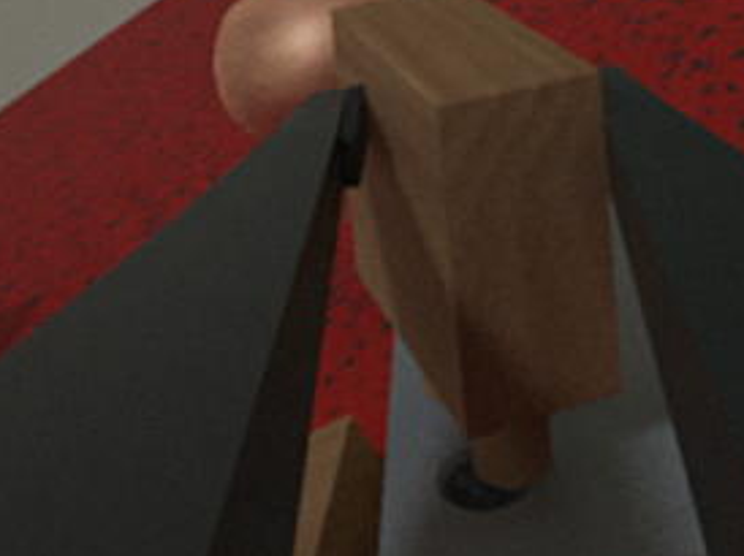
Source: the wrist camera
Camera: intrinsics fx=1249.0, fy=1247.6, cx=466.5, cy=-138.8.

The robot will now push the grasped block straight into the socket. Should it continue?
No. Twist the grasped block 20.1° clockwise, as seen from its rear end. Then guide it straight in.

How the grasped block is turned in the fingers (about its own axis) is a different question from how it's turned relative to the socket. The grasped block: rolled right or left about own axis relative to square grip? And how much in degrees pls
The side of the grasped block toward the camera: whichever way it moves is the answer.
Right, 20.1°

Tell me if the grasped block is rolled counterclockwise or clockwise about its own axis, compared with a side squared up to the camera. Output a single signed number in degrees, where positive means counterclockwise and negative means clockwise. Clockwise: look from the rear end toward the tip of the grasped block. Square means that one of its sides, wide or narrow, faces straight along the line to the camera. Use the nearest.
18.8

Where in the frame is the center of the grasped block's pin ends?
[484, 425]

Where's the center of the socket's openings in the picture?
[482, 428]

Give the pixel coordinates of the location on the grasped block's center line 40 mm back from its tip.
[455, 96]

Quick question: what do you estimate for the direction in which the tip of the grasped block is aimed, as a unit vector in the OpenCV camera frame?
[0.08, 0.98, 0.16]

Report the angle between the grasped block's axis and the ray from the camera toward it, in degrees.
56.5°

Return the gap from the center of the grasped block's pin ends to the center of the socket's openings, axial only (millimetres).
0.3 mm

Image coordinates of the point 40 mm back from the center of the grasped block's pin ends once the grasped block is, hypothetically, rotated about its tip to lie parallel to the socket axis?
[455, 97]

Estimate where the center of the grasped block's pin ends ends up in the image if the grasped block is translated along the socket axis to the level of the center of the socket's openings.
[485, 427]

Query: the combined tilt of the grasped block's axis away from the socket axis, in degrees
0.7°
